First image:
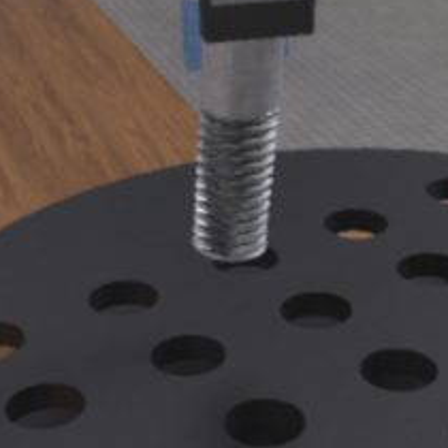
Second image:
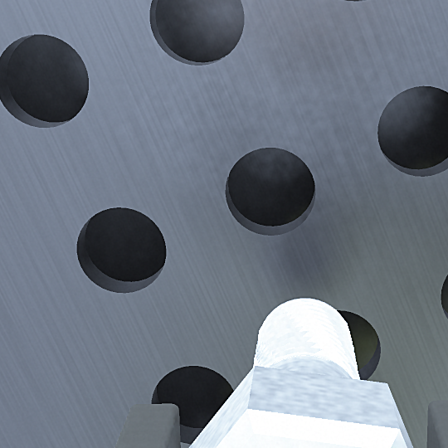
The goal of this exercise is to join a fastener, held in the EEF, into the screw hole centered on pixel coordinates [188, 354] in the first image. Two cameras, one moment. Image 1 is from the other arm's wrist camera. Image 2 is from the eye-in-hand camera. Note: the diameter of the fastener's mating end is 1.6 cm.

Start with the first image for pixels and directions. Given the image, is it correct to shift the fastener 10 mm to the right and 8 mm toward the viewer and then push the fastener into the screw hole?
No. That move goes the wrong way. Tilt the fastener's tail end 5° to the left, pivoting on its tip. Shift the fastener 10 mm to the left and 8 mm toward the viewer. Then slide it straight in.
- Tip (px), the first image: (229, 246)
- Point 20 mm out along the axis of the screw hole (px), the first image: (183, 273)
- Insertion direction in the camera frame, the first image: [0.02, 0.80, 0.60]
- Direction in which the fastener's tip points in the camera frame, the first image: [-0.07, 0.81, 0.58]
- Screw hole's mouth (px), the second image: (337, 351)
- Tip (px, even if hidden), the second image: (304, 342)
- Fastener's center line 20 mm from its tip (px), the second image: (304, 382)
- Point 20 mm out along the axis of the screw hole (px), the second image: (342, 397)
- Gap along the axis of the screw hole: 22 mm
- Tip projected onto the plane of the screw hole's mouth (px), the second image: (304, 298)
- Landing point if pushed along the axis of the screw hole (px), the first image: (231, 334)
